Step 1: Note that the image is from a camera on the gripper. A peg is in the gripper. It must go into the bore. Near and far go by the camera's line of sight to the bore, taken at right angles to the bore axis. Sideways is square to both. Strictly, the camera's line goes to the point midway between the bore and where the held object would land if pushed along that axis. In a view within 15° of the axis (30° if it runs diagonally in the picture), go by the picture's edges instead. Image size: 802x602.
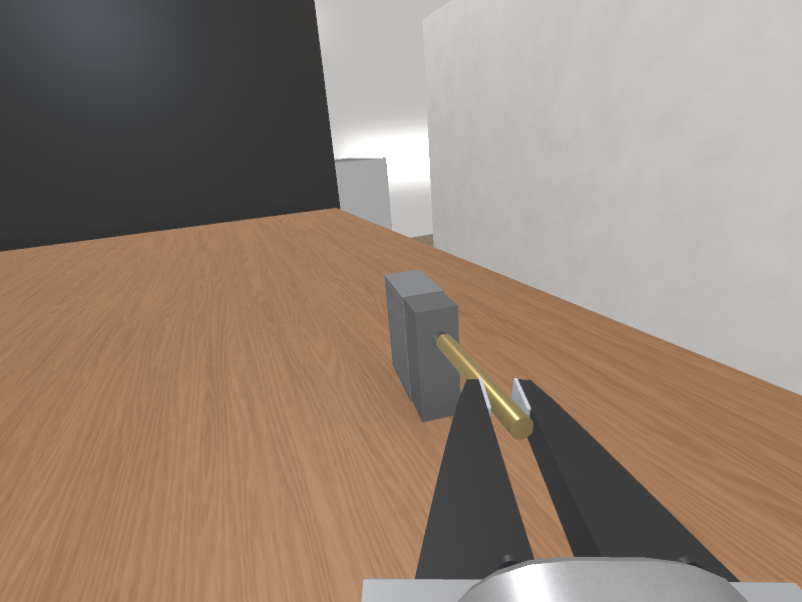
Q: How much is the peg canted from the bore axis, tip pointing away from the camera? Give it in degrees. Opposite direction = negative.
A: 2

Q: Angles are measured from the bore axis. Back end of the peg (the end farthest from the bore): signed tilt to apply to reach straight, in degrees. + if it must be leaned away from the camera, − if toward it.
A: 2°

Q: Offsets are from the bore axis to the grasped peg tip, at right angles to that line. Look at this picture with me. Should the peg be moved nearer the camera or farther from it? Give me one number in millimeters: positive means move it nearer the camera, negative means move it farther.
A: -4.5 mm

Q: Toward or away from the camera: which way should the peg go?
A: Away from the camera

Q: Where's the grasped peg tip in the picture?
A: (444, 341)

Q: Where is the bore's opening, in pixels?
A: (439, 339)

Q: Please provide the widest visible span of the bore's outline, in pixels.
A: 18

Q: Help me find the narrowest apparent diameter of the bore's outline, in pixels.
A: 15

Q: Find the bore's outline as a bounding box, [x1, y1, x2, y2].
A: [431, 331, 448, 347]

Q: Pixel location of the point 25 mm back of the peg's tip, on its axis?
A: (462, 362)

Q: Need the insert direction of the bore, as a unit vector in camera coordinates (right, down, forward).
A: [-0.25, -0.33, 0.91]

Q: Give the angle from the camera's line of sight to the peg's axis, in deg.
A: 30

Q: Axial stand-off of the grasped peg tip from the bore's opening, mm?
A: 11.8 mm

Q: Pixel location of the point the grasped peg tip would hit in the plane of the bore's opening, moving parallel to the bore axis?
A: (437, 332)
